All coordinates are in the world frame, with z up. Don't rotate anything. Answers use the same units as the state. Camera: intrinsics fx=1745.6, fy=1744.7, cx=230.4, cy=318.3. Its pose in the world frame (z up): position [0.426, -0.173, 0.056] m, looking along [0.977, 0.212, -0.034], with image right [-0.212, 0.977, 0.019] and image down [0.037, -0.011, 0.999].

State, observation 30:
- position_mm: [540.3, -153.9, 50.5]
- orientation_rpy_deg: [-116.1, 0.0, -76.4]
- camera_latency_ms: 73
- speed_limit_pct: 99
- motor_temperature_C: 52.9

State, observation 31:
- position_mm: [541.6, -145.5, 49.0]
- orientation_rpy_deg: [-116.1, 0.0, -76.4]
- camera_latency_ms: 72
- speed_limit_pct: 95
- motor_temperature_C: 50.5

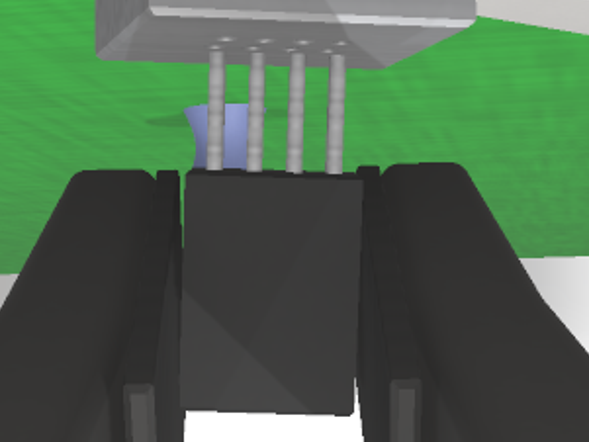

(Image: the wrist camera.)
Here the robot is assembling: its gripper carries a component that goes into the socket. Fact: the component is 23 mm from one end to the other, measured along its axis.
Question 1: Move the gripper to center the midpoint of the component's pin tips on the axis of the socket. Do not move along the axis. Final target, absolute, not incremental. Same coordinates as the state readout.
[541.6, -145.5, 49.0]
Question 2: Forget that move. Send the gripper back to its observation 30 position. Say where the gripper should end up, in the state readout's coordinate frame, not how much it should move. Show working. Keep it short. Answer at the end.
Now at [541.6, -145.5, 49.0]
Move by [-1.3, -8.4, 1.5]
x: 541.6 - 1.3 = 540.3
y: -145.5 - 8.4 = -153.9
z: 49.0 + 1.5 = 50.5
=> [540.3, -153.9, 50.5]
